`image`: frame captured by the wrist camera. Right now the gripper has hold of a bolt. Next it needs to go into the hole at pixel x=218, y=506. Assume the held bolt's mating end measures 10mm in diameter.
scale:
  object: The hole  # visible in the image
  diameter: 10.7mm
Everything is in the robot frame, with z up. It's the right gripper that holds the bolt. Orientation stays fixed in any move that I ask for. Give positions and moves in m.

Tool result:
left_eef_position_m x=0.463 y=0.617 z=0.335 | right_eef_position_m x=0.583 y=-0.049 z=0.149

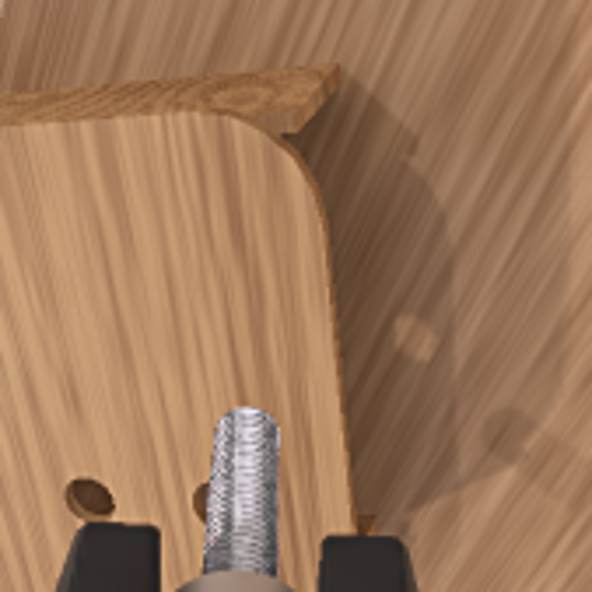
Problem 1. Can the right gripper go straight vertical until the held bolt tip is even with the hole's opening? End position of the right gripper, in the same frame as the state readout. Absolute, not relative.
x=0.583 y=-0.049 z=0.118
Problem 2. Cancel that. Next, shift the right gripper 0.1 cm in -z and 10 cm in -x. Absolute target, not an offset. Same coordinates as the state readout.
x=0.483 y=-0.049 z=0.148
